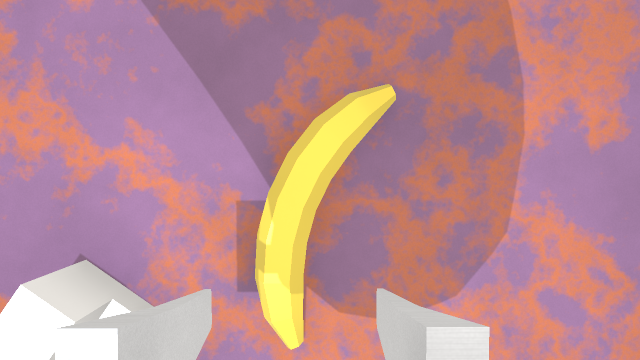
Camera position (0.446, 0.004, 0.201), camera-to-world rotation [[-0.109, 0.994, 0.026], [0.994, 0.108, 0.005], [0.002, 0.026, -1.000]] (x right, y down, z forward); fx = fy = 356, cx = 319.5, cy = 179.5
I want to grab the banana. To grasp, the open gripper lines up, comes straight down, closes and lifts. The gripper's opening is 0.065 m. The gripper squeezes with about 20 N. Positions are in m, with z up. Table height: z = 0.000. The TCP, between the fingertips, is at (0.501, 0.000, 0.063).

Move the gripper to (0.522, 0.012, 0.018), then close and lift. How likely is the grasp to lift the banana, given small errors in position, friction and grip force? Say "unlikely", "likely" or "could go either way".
unlikely
